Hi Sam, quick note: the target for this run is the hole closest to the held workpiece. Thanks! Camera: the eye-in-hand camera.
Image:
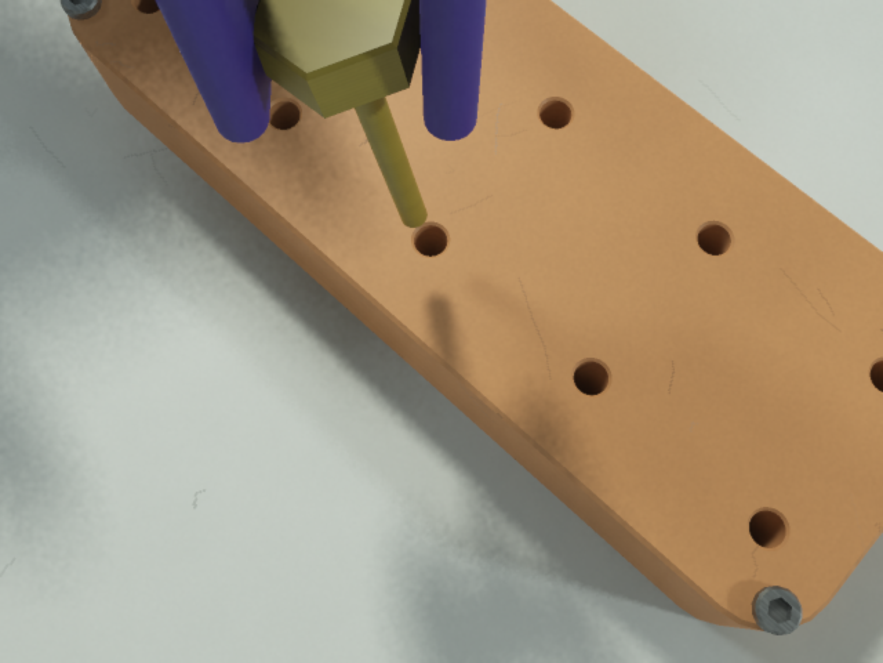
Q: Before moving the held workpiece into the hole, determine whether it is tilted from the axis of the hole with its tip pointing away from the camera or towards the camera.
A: Towards

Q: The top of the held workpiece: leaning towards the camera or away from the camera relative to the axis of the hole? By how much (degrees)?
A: 6.2° away

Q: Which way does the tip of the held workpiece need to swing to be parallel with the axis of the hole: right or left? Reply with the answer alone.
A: Left

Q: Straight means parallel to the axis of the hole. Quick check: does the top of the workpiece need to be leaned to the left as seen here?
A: No.

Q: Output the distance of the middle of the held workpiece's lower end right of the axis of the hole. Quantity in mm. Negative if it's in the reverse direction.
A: -2.3

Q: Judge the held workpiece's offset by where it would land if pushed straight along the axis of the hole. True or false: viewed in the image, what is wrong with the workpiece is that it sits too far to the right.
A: False

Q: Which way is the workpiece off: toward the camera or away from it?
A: Toward the camera, 1.3 mm.

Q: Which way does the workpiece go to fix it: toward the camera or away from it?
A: Away from the camera, 1.3 mm.

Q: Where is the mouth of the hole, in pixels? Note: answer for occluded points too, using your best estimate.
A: [430, 239]

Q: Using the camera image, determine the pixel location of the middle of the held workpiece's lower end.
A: [414, 217]

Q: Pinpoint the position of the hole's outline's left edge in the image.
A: [413, 240]

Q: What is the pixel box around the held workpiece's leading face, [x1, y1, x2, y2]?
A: [401, 205, 427, 229]

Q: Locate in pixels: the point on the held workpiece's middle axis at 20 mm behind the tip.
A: [384, 141]

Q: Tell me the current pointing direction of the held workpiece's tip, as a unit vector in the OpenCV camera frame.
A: [0.16, 0.37, 0.91]

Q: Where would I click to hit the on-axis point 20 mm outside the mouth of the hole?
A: [429, 185]

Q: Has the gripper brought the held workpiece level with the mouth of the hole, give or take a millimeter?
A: No

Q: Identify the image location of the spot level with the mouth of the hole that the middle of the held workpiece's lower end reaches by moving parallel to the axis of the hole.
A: [416, 247]

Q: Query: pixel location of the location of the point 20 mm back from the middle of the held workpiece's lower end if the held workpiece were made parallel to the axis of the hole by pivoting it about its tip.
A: [410, 153]
